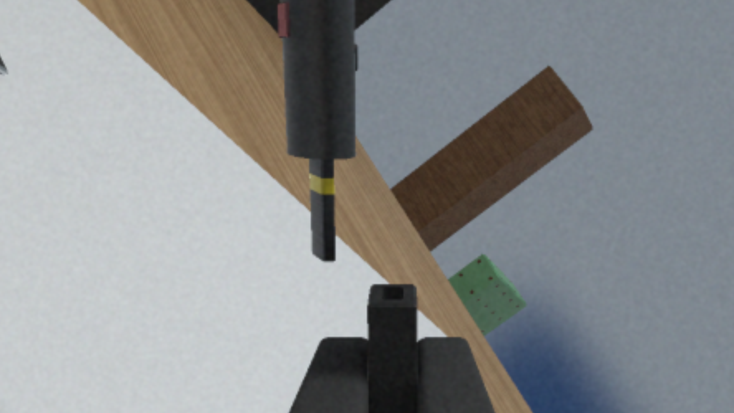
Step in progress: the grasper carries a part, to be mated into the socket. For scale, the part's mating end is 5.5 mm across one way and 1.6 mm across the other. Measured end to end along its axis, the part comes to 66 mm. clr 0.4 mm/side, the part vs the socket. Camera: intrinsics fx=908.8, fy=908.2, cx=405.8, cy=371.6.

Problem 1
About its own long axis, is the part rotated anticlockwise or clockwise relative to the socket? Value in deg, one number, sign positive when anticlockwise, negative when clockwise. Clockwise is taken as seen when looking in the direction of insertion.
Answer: +21
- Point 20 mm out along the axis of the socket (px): (391, 112)
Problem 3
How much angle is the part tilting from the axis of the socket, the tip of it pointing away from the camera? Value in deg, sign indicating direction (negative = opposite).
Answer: 0
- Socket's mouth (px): (392, 293)
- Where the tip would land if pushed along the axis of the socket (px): (324, 280)
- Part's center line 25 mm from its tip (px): (317, 37)
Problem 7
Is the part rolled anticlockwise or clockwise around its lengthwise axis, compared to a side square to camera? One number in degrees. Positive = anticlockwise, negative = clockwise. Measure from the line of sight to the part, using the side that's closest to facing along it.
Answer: +16
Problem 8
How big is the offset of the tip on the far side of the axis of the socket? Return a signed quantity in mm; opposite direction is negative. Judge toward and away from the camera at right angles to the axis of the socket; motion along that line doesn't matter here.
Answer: +7
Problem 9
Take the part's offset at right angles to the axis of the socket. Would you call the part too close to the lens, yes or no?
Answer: No
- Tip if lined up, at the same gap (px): (392, 269)
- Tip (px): (323, 257)
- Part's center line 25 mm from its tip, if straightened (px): (317, 37)
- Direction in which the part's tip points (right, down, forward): [0.00, 0.94, 0.33]
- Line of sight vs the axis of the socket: 76 degrees
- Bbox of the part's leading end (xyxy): [312, 252, 335, 262]
